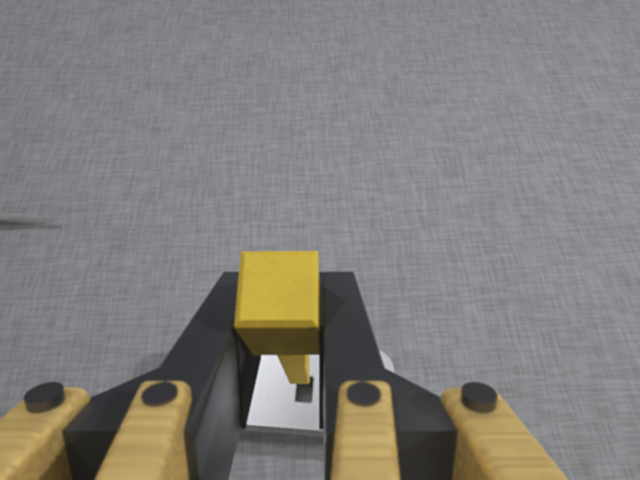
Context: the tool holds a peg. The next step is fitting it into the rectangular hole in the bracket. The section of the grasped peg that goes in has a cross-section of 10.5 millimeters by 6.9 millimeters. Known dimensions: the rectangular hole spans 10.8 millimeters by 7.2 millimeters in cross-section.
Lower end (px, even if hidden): (299, 368)
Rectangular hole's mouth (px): (304, 388)
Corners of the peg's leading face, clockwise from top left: (292, 355), (307, 355), (307, 382), (291, 382)
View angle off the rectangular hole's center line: 11°
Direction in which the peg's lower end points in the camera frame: [0.01, 0.44, 0.90]
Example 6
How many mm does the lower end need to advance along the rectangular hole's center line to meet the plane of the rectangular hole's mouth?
Unclear when looking along the axis: probably 23 to 44 mm. A look from the side would help.
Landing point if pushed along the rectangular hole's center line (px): (303, 390)
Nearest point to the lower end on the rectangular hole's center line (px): (299, 366)
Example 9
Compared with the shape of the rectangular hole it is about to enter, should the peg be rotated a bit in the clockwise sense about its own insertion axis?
Yes
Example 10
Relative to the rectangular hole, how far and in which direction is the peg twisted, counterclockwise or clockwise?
It's twisted 4° counterclockwise.
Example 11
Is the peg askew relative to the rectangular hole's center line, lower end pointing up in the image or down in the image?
Up
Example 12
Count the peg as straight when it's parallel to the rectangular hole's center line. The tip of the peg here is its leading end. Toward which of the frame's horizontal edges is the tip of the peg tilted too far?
Toward the top edge
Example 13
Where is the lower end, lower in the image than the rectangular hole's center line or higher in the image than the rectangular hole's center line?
Lower
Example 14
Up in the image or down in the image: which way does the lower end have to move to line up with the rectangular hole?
Up
